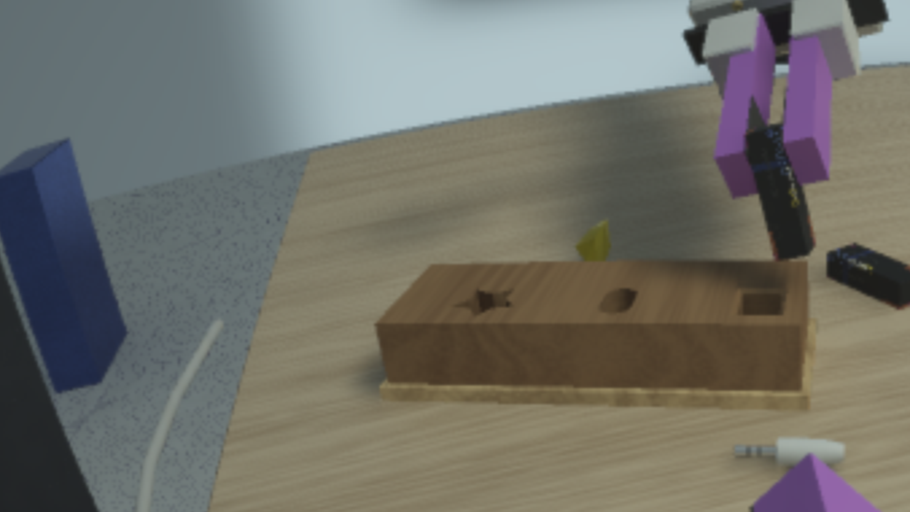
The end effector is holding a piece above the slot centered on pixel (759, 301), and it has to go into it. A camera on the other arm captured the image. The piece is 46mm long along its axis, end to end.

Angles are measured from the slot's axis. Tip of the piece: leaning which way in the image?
Right

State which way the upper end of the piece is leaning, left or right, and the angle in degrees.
Left, 11.5 degrees

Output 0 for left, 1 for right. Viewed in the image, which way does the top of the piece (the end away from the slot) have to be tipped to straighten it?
1

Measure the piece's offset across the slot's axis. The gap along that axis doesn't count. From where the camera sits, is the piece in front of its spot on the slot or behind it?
behind

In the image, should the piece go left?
Yes

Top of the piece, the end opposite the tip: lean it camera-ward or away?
Camera-ward
